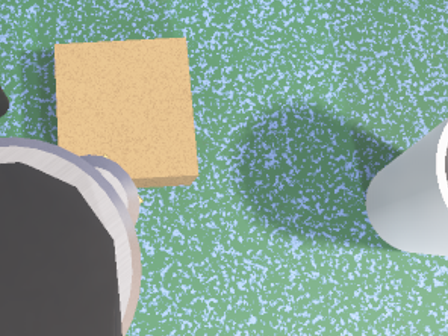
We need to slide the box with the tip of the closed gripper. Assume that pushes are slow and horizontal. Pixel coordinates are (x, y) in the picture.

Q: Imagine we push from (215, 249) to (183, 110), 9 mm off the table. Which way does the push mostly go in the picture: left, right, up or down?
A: up

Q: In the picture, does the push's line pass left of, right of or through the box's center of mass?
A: Right of it

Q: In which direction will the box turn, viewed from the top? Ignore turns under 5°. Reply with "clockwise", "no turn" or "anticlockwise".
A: anticlockwise
